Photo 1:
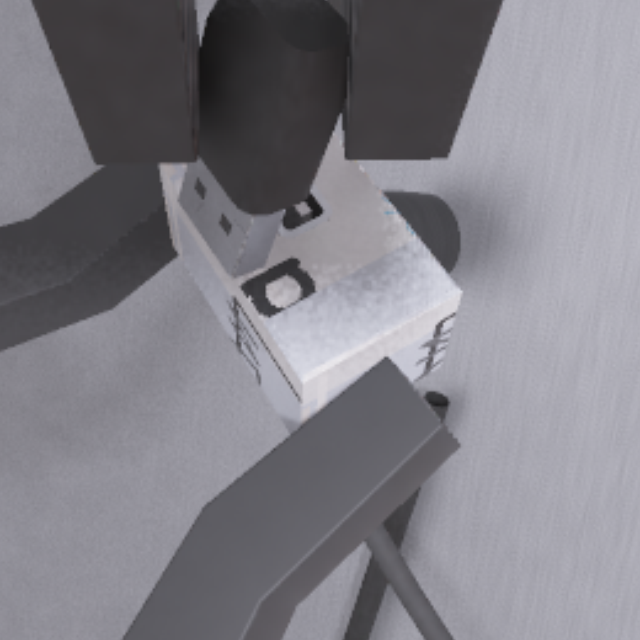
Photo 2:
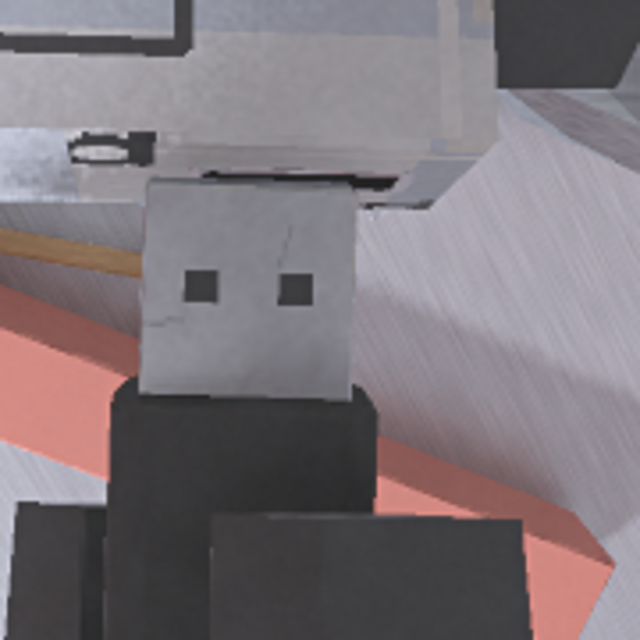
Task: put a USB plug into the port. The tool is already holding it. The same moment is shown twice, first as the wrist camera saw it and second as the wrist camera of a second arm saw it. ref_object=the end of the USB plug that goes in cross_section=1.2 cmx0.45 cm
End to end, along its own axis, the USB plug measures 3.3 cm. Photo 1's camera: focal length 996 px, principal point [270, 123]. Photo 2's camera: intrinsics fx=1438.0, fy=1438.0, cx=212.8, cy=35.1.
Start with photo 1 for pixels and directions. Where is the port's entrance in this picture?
[278, 183]

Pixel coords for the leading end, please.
[220, 233]

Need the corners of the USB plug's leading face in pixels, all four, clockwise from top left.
[176, 201], [210, 190], [265, 267], [231, 281]

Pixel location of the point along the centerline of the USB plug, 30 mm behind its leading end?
[285, 26]

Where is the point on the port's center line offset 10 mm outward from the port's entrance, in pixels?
[278, 131]

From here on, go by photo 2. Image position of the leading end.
[250, 182]

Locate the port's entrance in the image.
[298, 180]

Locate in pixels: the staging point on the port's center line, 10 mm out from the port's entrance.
[298, 338]

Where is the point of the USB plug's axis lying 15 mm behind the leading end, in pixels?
[242, 444]

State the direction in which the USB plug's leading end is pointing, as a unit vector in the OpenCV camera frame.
[0.03, -1.00, 0.02]

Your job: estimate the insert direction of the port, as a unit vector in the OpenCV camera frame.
[0.02, -0.96, 0.29]

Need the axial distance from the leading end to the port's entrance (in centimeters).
0.2 cm

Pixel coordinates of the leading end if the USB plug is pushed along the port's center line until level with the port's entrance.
[250, 146]

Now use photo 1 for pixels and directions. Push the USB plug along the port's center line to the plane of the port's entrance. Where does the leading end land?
[221, 244]

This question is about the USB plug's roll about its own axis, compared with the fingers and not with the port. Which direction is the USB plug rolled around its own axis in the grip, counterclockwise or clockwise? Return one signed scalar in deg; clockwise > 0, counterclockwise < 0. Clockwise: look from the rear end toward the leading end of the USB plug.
-33

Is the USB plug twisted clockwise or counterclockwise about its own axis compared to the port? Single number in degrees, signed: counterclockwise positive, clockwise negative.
2

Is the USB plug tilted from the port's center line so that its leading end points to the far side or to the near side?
near side

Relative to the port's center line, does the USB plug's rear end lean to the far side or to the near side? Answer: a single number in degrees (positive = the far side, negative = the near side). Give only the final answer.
7

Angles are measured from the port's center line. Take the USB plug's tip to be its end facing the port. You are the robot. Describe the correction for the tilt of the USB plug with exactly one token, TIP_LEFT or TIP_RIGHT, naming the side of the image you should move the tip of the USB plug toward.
TIP_RIGHT

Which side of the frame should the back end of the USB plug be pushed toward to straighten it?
Left

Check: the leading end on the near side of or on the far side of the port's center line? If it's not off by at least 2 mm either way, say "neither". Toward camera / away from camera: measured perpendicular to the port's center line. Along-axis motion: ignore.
near side

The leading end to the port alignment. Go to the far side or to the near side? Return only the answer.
far side

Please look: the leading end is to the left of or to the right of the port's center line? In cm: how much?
left, 0.7 cm

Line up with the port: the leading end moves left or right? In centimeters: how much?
right, 0.7 cm
